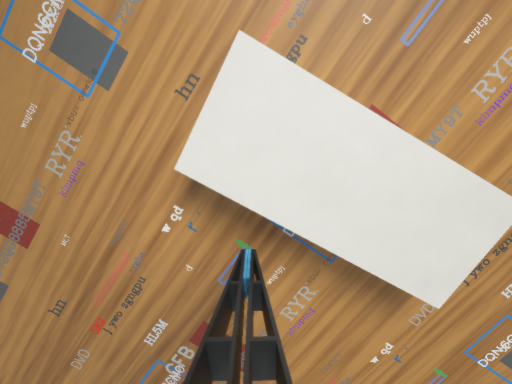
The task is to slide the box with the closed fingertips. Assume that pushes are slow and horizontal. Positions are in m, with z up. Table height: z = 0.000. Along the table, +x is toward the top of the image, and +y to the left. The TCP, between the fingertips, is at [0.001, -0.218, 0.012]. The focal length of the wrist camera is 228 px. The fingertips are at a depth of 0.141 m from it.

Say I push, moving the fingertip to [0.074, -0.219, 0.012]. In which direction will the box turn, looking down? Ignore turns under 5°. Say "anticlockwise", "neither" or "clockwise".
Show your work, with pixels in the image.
The push goes from [248, 258] to [249, 138].
In the image, it goes mostly up.
The center of mass is at [343, 183].
The push's line passes left of the center of mass.
Pushing up, left of the center of mass, turns it clockwise.
Answer: clockwise
